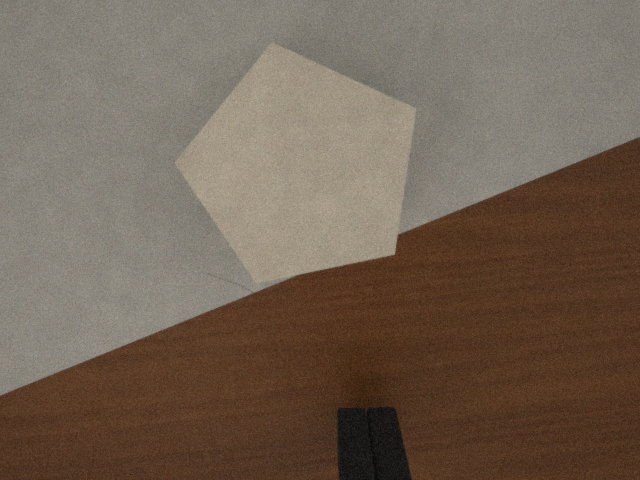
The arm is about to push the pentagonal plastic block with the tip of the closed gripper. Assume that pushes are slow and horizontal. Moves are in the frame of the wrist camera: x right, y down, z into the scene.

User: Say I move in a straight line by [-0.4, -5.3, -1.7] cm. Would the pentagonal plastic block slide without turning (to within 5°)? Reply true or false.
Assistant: false
